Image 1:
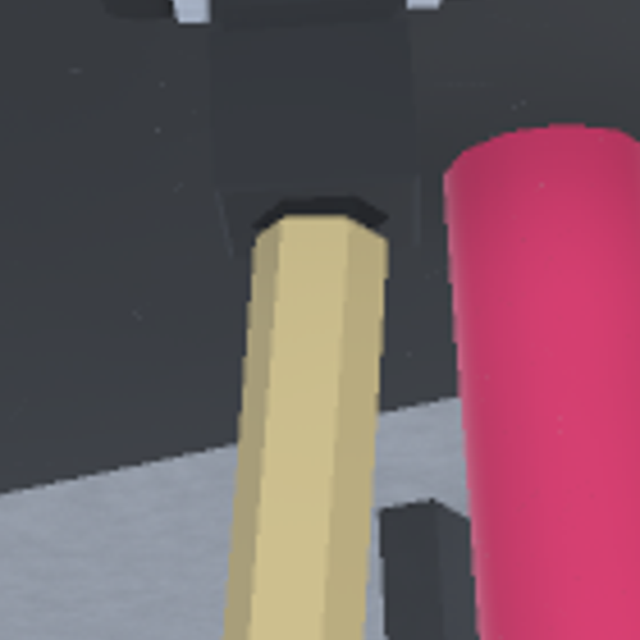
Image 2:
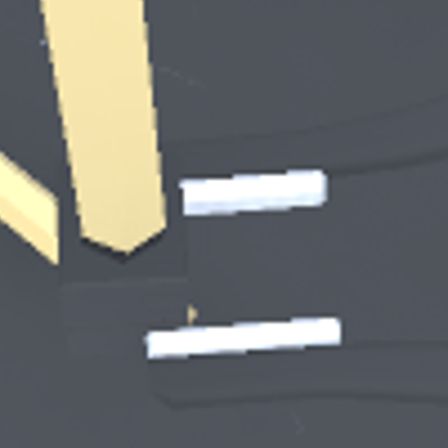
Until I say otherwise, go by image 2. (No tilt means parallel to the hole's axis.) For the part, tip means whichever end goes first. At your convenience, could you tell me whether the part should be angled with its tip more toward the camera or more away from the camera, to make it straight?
Away

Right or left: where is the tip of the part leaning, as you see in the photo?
right
